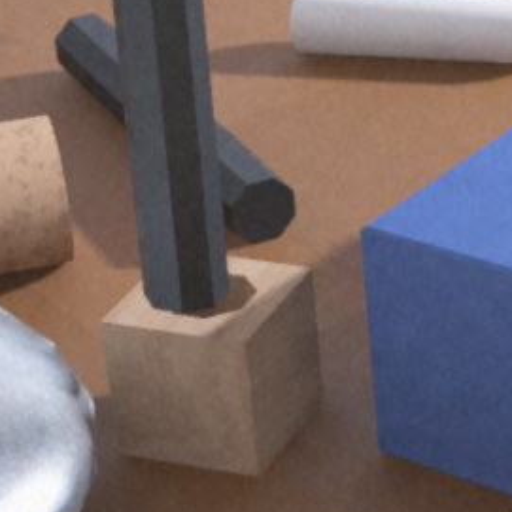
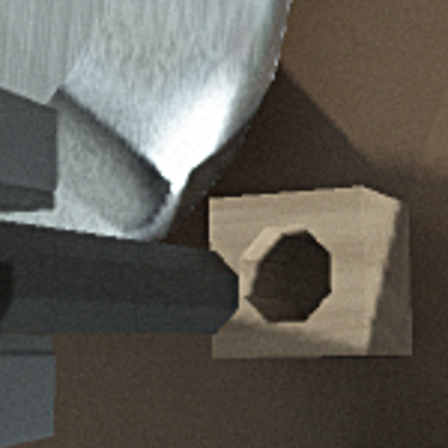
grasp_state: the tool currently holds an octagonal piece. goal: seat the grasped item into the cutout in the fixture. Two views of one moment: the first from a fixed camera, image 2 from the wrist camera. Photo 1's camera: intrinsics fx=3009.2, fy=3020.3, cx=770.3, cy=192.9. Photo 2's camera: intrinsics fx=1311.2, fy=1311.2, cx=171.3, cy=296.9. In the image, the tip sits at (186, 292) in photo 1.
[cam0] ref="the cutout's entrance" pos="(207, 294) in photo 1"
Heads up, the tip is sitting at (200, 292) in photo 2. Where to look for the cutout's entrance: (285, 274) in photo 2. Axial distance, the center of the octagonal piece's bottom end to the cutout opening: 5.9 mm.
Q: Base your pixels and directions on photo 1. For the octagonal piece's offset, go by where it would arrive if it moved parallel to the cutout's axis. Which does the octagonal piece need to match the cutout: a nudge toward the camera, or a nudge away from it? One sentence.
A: It needs a nudge away from the camera.
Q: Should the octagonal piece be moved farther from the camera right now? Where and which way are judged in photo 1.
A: Yes
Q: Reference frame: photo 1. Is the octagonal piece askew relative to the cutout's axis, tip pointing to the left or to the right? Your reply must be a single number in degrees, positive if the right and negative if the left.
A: -1
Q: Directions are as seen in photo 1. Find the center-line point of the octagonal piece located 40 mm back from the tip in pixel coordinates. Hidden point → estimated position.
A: (160, 26)
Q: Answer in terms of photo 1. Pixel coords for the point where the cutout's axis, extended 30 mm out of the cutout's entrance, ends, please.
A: (186, 101)
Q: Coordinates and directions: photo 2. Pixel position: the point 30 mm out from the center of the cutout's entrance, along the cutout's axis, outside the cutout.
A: (189, 258)
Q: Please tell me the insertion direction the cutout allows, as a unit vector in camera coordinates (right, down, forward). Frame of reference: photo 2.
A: [0.44, 0.04, 0.90]
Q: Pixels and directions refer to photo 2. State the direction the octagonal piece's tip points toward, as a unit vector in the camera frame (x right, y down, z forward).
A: [0.44, 0.03, 0.90]
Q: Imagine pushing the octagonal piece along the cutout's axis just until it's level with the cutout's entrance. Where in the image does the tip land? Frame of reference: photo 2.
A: (218, 294)
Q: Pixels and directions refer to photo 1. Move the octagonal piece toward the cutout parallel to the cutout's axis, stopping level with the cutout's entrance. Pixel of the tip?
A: (191, 330)
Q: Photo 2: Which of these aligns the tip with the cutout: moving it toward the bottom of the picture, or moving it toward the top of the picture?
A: Up
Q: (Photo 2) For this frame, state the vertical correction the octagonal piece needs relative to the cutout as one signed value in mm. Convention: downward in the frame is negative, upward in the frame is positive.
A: +3.9 mm
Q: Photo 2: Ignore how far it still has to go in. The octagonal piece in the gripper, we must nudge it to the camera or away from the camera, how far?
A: To the camera, 9.3 mm.
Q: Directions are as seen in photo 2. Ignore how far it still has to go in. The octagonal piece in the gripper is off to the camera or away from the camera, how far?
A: Away from the camera, 9.3 mm.
